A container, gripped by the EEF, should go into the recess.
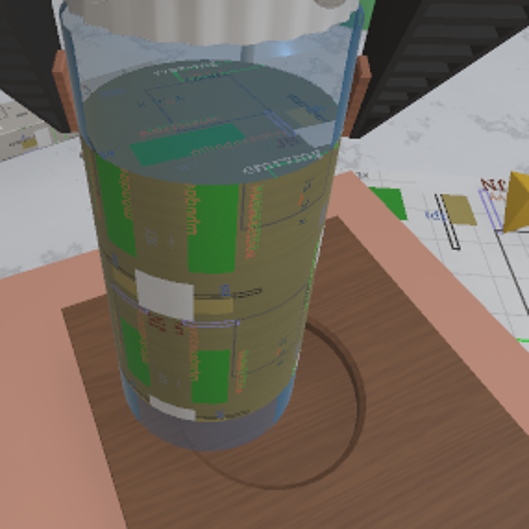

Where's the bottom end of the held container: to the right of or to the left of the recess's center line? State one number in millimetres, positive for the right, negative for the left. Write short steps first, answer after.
Lower end at (207, 371), recess at (266, 384)
Gap along the axis ≈ 8.5 mm
Pushed straight in, it lands at (207, 382)
Its miss has a component of 59.0 px to the left
Scale that way ≈ 2.57 px/mm
Offset = 59.0 / 2.57 = 23.0 mm
=> -23.0

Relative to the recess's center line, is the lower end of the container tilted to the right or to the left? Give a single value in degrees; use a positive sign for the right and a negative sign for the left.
1

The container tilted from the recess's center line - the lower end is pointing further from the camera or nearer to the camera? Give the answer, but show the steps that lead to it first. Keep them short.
Lower end at (207, 371)
50 mm back along its center line: (208, 278)
If it were straight, that would be at (209, 293)
The difference has a component of 15.4 px further from the camera
At about 2.57 px/mm, that's 15.4 / 2.57 = 6.0 mm
Its top leans asin(6.0 / 50) = 7° that way, so its lower end points nearer to the camera
=> nearer
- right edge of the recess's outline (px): (360, 397)
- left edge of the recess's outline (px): (175, 372)
